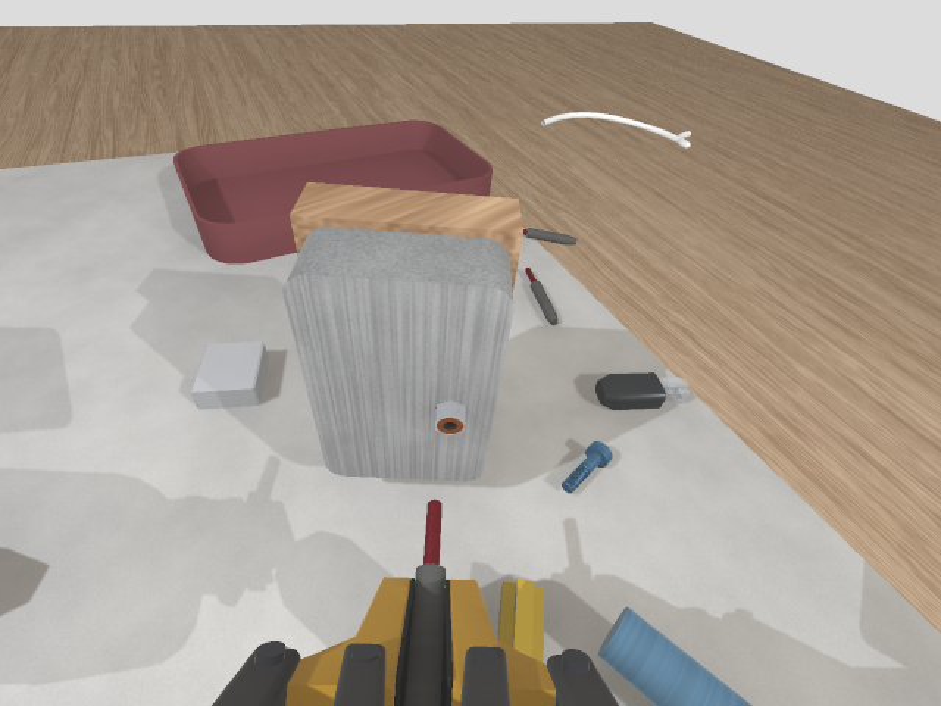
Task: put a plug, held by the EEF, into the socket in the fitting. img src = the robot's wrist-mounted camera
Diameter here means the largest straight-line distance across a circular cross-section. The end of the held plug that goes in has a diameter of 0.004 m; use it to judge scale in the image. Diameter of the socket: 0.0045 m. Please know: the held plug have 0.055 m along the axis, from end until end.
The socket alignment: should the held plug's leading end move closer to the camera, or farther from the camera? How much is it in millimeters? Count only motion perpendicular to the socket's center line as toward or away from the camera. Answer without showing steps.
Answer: Farther, 2 mm
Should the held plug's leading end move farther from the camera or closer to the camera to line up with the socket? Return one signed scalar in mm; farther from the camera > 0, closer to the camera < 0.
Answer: +2
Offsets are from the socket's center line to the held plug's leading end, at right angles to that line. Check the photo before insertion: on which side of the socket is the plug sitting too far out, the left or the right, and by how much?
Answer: The left, 3 mm
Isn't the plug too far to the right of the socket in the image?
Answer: No
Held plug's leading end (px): [434, 502]
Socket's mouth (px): [450, 426]
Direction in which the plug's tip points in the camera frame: [0.00, -0.71, 0.71]
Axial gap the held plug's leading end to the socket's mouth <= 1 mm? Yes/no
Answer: No
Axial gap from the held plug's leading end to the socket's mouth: 27 mm
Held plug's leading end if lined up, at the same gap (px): [446, 506]
